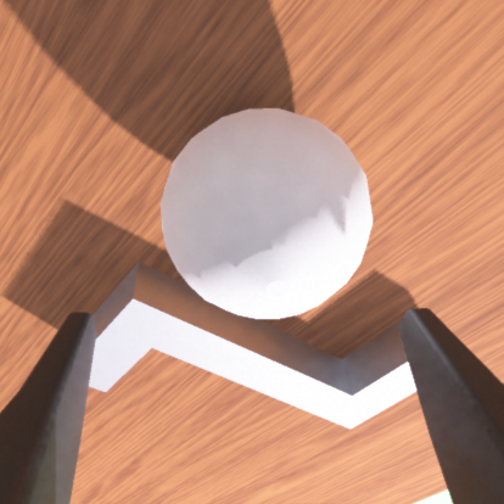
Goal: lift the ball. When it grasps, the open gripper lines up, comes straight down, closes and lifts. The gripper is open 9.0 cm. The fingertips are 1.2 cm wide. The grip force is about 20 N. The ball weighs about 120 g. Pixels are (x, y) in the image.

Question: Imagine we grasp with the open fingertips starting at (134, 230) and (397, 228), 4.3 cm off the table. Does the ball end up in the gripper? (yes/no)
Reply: yes
